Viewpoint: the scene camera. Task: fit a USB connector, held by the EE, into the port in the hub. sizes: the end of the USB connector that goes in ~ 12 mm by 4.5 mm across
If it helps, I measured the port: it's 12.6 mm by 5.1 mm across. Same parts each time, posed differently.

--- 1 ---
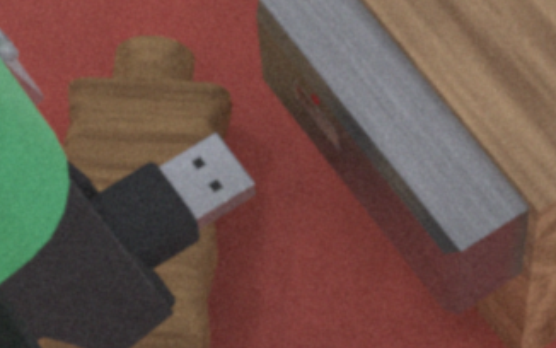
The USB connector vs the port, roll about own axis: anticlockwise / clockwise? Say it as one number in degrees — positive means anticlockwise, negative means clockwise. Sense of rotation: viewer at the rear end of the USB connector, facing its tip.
0
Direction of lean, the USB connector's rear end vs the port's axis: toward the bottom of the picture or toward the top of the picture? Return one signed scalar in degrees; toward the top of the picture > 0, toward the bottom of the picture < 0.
0
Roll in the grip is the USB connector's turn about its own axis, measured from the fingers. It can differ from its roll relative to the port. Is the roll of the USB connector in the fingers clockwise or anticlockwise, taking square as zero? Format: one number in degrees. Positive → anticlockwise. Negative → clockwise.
0
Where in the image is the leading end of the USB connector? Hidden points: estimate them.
(236, 163)
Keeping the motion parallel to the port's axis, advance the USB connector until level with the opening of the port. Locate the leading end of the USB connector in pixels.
(316, 114)

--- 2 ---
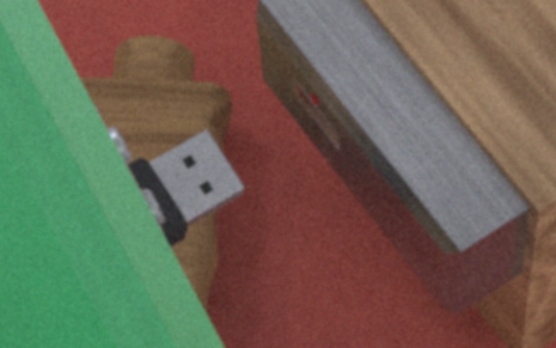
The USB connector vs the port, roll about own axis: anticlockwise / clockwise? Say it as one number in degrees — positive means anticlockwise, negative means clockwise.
-14
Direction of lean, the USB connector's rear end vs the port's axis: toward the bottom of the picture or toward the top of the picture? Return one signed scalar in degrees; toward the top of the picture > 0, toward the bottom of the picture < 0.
1
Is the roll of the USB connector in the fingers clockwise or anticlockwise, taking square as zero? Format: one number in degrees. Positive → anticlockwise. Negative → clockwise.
21
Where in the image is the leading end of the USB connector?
(224, 162)
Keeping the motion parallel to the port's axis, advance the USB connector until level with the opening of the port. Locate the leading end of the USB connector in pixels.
(316, 106)

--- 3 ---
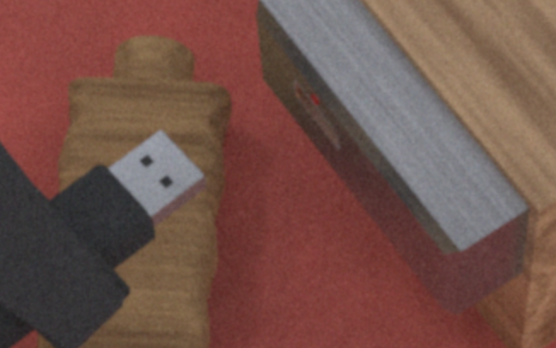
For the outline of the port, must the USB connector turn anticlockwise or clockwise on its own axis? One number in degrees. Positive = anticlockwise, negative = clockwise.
-1
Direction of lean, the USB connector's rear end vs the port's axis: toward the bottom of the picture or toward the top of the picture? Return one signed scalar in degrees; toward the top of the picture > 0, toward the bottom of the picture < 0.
-5
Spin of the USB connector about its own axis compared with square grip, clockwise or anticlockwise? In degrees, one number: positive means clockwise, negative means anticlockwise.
27
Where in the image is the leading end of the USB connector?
(184, 158)
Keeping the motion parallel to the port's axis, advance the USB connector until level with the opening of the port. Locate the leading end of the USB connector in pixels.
(296, 89)
